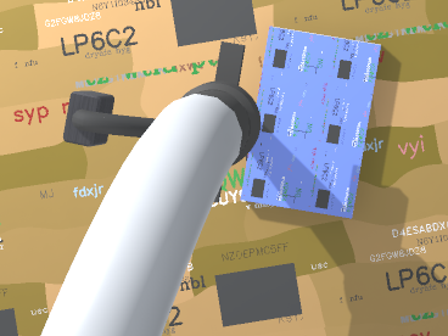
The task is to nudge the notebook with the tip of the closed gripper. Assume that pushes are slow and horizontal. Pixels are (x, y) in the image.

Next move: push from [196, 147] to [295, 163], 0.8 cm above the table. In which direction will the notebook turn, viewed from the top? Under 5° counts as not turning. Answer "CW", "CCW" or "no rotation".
CCW
